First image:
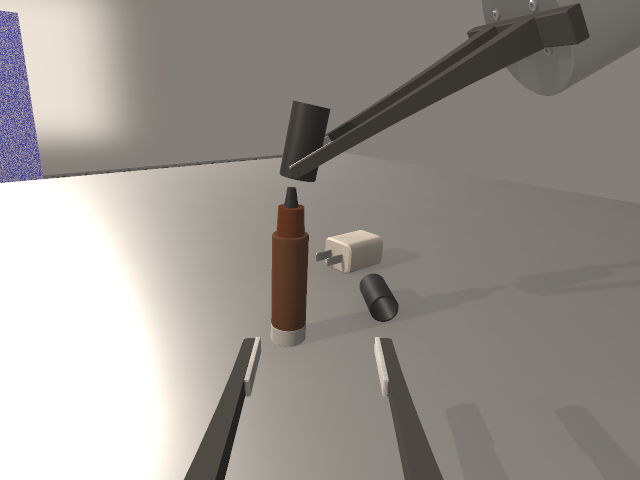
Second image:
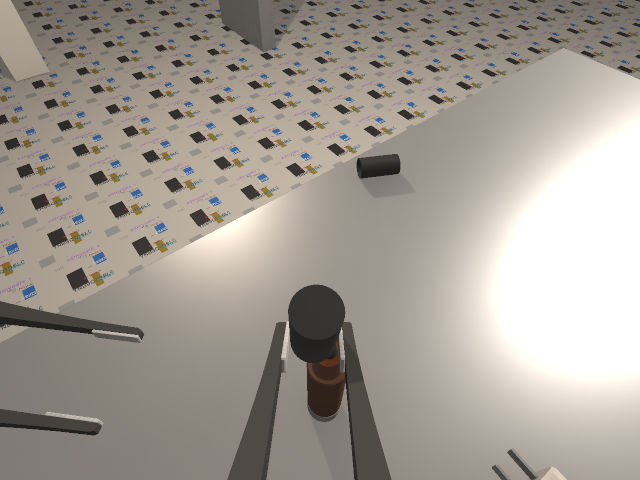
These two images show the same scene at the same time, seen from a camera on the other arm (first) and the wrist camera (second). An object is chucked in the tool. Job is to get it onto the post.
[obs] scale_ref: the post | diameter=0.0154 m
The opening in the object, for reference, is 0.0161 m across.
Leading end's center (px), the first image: (297, 177)
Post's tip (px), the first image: (291, 187)
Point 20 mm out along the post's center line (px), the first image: (292, 148)
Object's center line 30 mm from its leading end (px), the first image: (309, 116)
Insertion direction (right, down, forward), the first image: [-0.05, 0.95, 0.32]
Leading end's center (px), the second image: (313, 339)
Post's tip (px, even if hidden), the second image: (329, 341)
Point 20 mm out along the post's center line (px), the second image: (331, 319)
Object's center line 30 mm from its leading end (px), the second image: (316, 316)
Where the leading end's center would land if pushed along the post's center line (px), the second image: (313, 346)
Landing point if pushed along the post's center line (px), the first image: (297, 190)

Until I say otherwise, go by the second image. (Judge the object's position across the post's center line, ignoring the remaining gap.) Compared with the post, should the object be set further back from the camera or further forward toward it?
Further back

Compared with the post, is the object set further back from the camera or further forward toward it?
Further forward

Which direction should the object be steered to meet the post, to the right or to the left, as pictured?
It should be steered to the right.

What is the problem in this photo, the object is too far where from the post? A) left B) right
A

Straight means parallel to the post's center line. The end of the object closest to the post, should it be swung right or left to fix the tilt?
It should be swung right.

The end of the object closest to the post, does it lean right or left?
It leans left.

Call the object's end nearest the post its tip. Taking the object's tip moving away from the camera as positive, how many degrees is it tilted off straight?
10°

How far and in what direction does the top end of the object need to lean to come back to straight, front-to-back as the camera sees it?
10° away from the camera
